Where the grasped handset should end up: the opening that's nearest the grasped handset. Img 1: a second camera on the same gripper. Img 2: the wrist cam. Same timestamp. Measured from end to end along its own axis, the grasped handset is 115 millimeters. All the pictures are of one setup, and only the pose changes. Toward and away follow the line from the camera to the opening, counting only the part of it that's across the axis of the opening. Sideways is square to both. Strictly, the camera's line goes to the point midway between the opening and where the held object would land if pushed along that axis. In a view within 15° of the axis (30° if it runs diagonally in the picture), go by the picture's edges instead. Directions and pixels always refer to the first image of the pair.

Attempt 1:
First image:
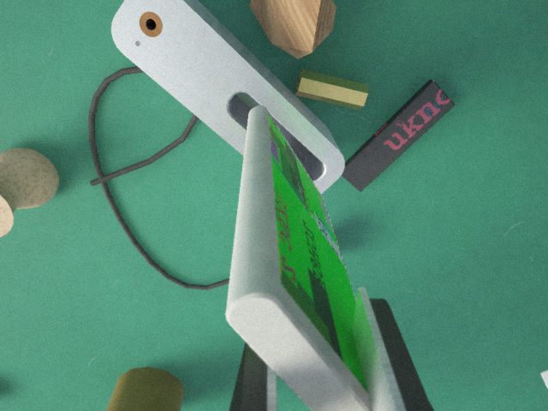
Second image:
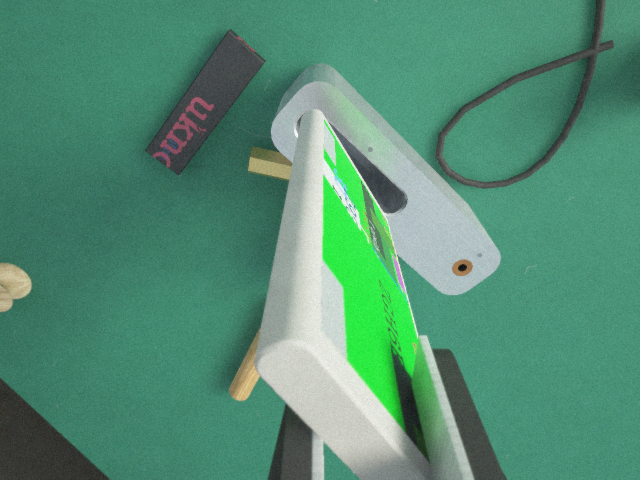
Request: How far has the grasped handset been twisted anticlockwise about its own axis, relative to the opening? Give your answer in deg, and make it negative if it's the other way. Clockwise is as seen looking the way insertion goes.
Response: -15
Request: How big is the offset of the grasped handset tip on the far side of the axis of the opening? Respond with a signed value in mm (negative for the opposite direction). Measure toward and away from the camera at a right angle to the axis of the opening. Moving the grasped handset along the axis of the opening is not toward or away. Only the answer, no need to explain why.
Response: 3.9
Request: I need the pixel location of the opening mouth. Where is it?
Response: (278, 139)
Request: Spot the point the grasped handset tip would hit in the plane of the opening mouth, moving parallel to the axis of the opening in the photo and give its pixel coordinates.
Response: (285, 146)

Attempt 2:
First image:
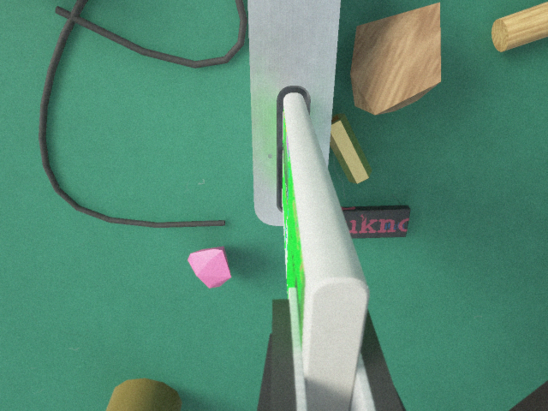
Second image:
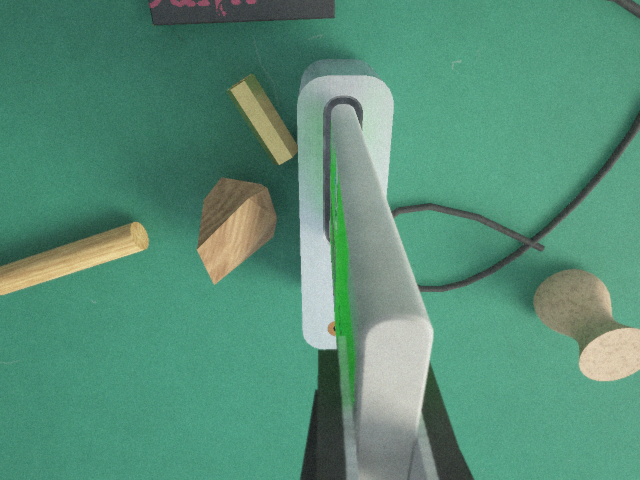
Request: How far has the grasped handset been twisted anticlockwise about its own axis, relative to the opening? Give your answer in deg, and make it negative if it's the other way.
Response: 0
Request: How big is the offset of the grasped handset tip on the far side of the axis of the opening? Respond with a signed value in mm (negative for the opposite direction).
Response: 0.0
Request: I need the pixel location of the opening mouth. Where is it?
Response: (292, 155)
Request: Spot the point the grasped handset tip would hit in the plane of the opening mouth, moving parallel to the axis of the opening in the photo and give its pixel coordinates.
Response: (292, 155)

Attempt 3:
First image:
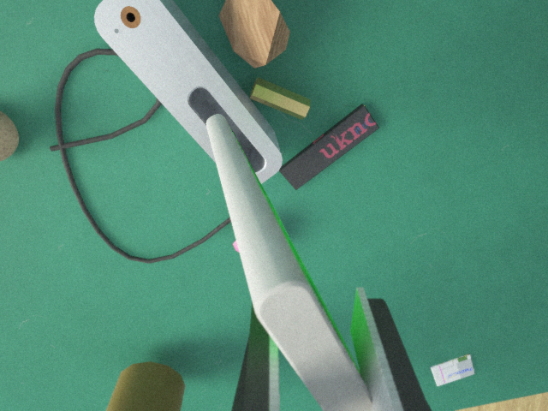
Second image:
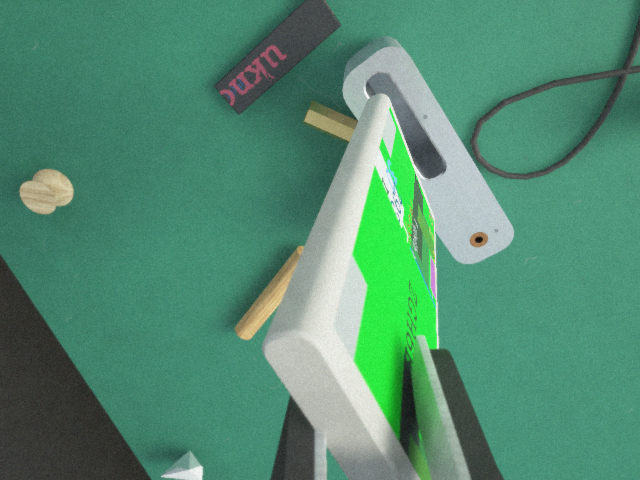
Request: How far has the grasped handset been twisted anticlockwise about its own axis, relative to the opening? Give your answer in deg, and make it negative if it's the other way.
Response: -12
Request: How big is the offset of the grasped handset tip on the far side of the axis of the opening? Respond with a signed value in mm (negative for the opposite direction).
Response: 0.8
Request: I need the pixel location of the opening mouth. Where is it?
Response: (228, 133)
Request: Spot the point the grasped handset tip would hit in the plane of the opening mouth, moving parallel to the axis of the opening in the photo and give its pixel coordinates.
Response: (242, 135)

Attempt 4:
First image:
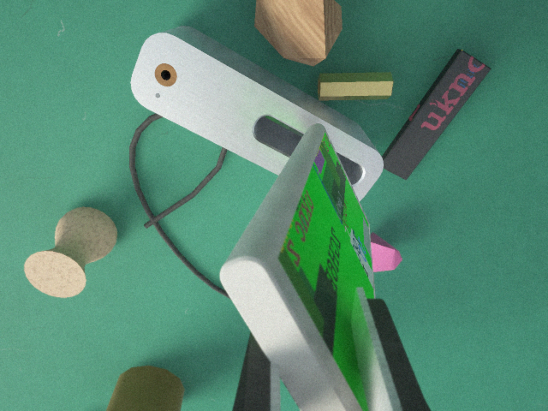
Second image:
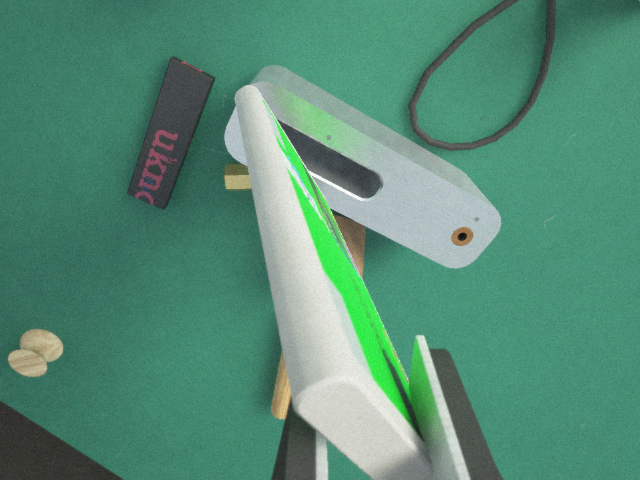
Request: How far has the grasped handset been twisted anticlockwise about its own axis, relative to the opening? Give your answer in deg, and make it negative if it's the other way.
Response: -32
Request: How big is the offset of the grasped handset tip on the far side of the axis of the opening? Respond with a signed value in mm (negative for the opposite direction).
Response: 10.6
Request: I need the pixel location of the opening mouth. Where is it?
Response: (310, 152)
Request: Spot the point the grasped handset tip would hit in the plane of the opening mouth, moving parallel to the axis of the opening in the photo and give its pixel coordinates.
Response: (333, 166)
